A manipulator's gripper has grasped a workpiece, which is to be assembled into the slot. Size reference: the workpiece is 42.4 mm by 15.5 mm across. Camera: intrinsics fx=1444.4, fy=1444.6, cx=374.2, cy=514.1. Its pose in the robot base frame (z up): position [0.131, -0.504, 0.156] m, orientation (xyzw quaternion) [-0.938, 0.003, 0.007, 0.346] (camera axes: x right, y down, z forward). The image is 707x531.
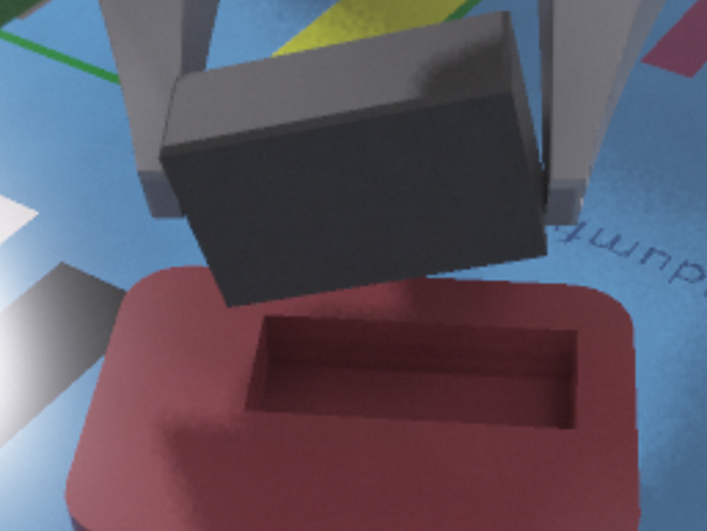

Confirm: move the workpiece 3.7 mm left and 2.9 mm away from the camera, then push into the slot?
No. That move goes the wrong way. Tilt the workpiece's upper end 14 deg right and 2 deg away from the camera, pivoting on its leading end. Turn it 3 deg clockwise, as seen from its upper end. Shift the workpiece 3.7 mm right and 2.9 mm away from the camera. Then guide it straight in.
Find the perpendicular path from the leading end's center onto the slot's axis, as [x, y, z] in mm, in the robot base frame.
[3.7, 2.8, 0.0]
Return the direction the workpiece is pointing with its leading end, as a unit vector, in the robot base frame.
[0.24, 0.04, -0.97]
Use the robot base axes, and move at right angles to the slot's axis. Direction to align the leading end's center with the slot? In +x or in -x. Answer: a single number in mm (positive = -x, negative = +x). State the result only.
-3.7
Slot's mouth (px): (414, 369)
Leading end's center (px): (387, 246)
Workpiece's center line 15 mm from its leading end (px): (357, 157)
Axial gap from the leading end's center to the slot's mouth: 25.2 mm
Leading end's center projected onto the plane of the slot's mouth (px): (388, 383)
